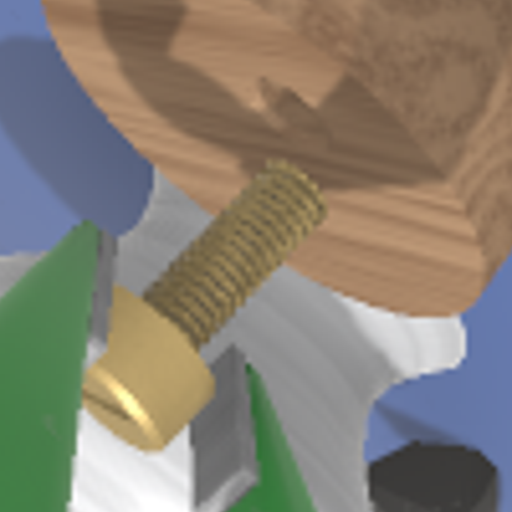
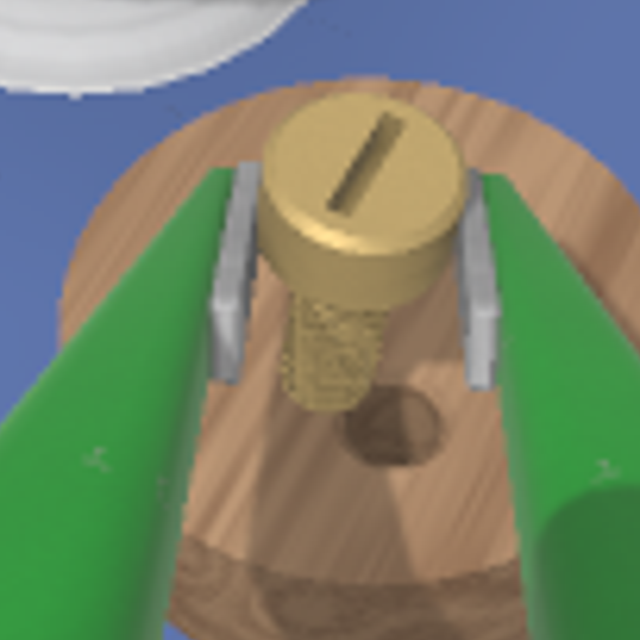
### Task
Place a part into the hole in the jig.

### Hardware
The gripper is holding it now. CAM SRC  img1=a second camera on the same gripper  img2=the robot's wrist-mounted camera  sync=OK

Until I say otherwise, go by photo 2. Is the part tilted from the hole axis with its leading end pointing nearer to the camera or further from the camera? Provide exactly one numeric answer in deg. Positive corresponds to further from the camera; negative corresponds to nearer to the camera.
0.9
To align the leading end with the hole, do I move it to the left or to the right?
Right
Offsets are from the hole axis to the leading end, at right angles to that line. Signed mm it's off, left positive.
6 mm
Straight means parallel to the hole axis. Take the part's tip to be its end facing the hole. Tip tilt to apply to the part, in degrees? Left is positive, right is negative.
-5.9°
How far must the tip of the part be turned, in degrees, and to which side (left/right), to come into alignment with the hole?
5.9 degrees, right
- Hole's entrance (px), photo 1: (287, 114)
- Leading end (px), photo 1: (299, 188)
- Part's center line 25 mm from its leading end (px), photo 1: (126, 369)
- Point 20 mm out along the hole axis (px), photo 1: (162, 271)
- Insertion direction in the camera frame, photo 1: [0.60, -0.76, 0.24]
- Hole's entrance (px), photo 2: (393, 418)
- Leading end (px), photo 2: (325, 375)
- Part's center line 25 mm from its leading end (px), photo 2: (360, 197)
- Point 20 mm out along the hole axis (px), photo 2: (401, 282)
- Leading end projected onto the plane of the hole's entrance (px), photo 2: (325, 402)
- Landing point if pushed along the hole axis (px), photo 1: (323, 157)
